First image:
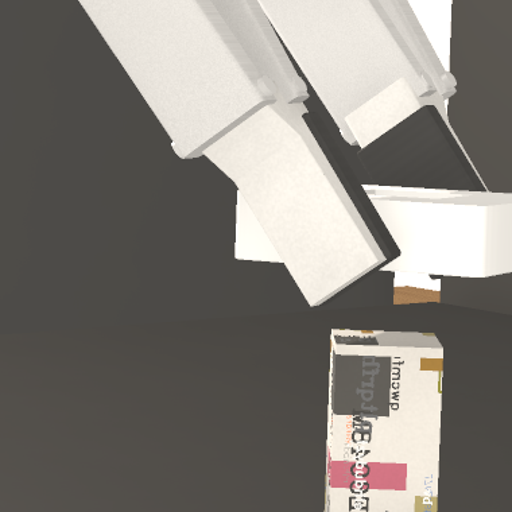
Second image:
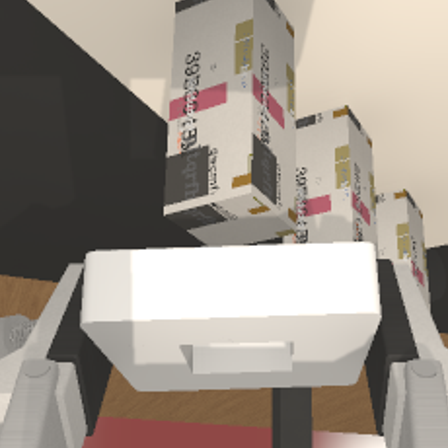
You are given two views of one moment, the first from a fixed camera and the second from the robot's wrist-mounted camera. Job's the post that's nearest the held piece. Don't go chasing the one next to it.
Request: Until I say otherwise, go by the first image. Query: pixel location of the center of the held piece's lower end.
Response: (402, 260)
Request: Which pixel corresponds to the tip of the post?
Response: (386, 338)
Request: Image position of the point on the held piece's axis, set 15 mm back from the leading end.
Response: (405, 195)
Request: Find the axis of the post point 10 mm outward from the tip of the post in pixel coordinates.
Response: (387, 295)
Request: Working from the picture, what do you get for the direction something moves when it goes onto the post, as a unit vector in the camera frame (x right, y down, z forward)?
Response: [-0.04, 1.00, 0.04]
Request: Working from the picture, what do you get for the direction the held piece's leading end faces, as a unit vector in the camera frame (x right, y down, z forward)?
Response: [-0.04, 1.00, 0.01]
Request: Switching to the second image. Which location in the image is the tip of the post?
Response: (232, 224)
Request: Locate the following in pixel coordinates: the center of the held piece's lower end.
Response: (238, 297)
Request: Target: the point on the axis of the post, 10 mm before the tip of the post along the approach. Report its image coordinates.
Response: (231, 261)
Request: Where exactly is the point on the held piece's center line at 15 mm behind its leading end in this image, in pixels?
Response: (239, 357)
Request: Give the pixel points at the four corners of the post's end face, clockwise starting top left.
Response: (163, 215), (251, 192), (297, 233), (216, 250)
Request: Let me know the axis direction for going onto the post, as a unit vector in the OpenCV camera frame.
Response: [0.00, -0.94, 0.35]
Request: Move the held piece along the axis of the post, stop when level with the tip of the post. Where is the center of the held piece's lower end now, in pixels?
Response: (239, 229)
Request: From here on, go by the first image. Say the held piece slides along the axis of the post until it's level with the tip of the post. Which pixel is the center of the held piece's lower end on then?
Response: (399, 338)
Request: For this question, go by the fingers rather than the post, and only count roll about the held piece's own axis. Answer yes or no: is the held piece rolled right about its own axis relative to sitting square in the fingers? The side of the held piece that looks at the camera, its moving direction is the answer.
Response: Yes
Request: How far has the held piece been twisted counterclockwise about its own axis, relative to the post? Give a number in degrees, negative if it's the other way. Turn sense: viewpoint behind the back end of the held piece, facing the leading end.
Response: -26
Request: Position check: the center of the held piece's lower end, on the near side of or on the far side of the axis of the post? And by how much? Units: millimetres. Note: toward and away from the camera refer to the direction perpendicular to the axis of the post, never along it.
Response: Far side, 0.6 mm
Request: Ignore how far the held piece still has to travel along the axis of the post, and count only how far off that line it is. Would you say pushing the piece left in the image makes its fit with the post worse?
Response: No
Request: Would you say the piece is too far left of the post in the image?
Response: No
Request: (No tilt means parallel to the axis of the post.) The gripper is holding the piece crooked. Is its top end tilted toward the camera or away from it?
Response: away
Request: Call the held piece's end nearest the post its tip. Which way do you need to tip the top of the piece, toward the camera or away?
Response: toward
